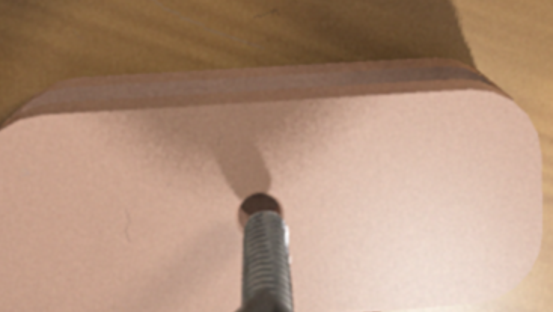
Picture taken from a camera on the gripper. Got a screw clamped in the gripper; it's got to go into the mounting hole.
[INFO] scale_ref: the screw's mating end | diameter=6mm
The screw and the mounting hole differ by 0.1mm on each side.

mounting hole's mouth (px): [259, 215]
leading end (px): [265, 230]
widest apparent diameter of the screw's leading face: 43 px
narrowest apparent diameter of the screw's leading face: 40 px
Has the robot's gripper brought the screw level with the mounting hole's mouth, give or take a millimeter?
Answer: no
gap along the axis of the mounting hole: 6.6 mm
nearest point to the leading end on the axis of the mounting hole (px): [259, 236]
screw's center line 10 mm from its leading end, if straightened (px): [266, 267]
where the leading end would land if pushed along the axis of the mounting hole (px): [264, 209]
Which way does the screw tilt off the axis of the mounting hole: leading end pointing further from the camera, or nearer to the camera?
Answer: nearer
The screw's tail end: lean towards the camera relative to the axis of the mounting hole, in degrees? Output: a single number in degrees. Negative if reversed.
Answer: -4
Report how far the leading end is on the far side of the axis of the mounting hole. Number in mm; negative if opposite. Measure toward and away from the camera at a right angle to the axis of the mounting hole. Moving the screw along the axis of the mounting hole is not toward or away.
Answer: -0.8
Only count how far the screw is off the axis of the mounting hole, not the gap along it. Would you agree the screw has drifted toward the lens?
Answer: Yes
